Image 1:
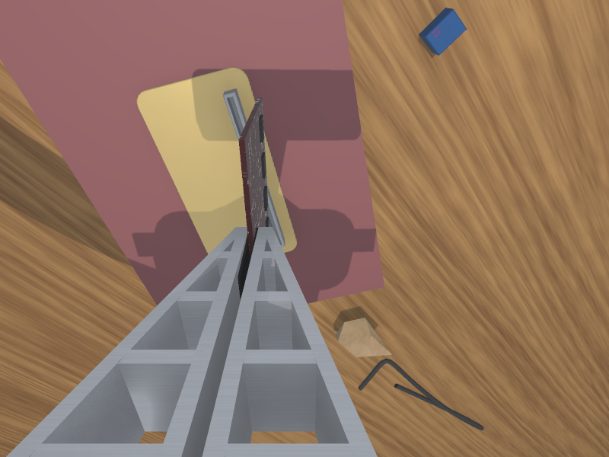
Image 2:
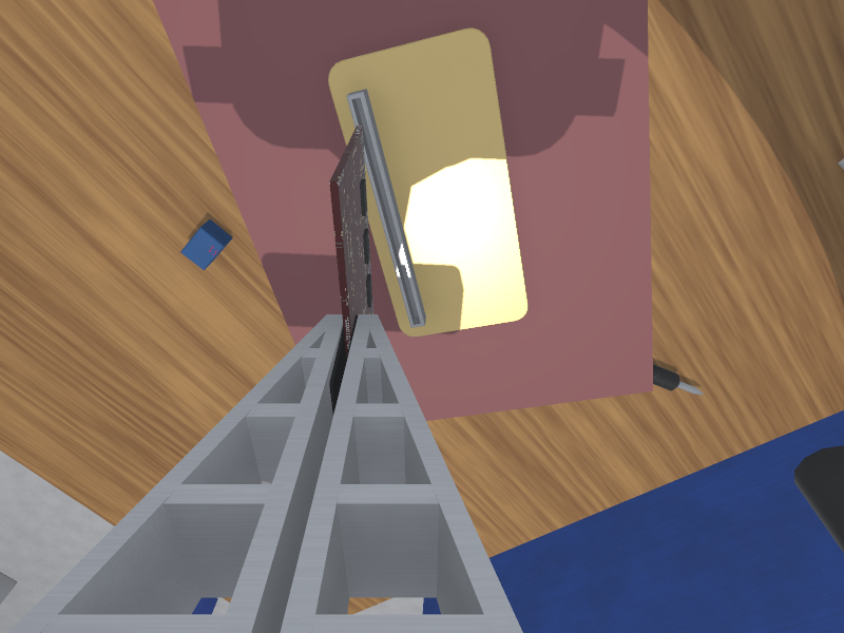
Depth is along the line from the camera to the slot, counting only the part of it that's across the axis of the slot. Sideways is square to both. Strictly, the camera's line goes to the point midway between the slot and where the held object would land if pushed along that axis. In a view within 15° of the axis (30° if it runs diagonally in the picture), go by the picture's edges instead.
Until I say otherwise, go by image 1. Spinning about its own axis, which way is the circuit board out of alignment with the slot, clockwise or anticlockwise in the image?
It's out clockwise.
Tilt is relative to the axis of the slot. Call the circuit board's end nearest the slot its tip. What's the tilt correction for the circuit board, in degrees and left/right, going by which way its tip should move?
4° left
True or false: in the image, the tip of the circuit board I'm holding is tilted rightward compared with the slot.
True
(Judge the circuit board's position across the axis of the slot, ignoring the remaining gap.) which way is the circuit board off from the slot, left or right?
right
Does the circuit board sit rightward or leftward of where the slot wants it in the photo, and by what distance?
Rightward, 4.0 mm
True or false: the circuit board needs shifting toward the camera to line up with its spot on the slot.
False
